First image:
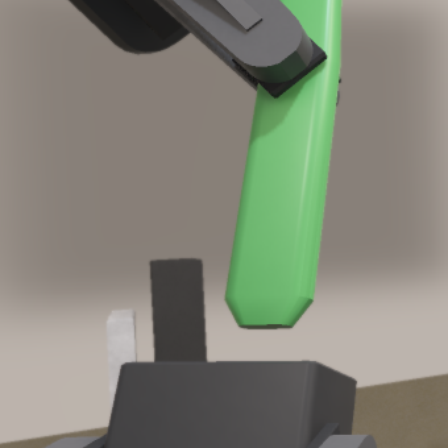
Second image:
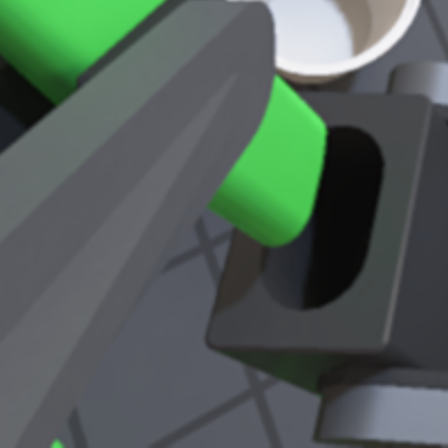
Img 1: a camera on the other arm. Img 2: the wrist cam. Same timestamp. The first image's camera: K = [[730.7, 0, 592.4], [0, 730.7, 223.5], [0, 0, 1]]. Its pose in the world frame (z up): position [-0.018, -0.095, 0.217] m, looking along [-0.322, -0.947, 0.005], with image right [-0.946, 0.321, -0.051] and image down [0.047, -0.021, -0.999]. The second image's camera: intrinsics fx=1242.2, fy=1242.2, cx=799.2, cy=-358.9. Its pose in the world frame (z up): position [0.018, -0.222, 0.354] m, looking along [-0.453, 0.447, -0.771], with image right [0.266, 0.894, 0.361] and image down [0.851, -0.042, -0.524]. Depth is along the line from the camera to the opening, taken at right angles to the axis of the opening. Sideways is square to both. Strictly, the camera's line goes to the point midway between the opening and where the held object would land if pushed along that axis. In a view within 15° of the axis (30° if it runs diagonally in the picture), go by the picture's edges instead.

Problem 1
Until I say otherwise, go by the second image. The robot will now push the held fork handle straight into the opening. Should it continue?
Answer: Yes. It's lined up and straight, so push it straight in.
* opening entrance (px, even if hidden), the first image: (248, 371)
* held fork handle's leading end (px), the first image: (265, 326)
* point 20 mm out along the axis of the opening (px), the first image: (268, 238)
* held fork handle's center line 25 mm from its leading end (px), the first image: (286, 171)
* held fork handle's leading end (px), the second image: (300, 187)
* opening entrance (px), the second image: (323, 214)
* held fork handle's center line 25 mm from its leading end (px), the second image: (217, 118)
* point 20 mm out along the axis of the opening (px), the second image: (266, 164)
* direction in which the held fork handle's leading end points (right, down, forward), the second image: [-0.03, 0.60, 0.80]
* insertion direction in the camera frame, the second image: [-0.03, 0.60, 0.80]
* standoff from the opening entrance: 7 mm
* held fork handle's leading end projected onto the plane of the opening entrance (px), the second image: (318, 202)
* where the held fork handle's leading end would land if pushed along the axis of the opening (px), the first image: (259, 372)
